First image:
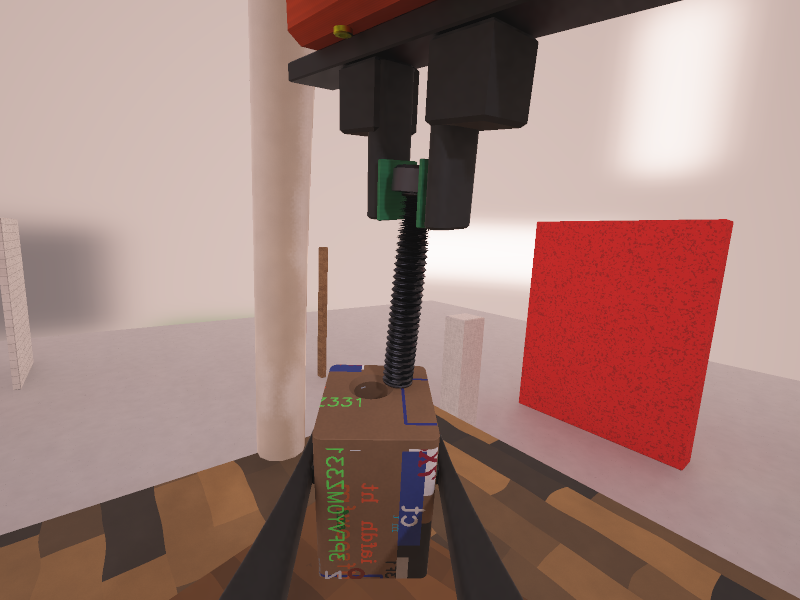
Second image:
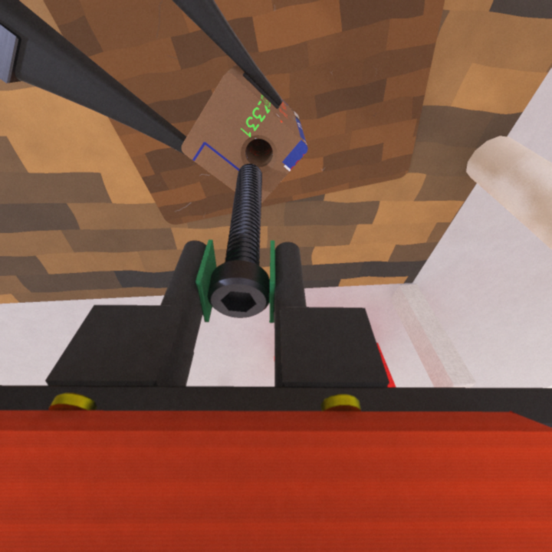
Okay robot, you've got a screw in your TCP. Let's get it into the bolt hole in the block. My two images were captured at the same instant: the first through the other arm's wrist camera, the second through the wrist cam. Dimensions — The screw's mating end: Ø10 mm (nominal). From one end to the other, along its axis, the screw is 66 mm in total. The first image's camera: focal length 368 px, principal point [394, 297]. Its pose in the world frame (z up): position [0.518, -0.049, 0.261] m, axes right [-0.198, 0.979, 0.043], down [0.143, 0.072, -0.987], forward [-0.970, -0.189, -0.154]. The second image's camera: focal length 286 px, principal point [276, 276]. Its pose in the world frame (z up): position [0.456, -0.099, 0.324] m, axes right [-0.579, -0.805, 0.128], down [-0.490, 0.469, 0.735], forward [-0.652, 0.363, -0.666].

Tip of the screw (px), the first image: [397, 381]
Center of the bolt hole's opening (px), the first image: [371, 386]
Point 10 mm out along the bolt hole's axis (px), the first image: [371, 358]
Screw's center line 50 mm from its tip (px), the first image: [414, 224]
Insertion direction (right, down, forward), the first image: [-0.03, 0.95, 0.32]
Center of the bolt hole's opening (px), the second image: [259, 154]
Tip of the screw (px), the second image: [250, 174]
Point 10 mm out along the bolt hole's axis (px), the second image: [258, 163]
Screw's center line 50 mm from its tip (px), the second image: [242, 258]
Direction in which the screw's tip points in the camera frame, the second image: [-0.02, -0.72, 0.69]
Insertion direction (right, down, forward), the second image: [-0.01, -0.65, 0.76]
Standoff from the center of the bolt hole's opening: 0.5 mm
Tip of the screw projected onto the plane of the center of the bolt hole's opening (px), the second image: [250, 174]
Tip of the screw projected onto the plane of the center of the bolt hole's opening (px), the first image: [397, 383]
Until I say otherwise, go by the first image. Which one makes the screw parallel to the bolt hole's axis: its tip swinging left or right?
Right
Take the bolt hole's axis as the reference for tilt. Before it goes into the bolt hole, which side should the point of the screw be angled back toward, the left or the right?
It should be angled back toward the right.
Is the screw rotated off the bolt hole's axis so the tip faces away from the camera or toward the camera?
Toward
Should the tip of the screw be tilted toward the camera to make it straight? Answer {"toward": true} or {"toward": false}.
{"toward": false}
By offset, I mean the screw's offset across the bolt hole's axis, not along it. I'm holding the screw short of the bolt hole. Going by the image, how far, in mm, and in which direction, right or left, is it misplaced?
8.3 mm, right
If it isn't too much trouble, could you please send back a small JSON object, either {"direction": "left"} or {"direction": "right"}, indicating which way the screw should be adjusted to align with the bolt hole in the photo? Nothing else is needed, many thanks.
{"direction": "left"}
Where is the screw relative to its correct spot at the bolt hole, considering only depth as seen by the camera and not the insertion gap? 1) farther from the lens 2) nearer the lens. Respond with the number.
1
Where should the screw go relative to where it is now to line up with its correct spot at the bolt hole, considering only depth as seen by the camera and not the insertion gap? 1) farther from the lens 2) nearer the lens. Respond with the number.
2
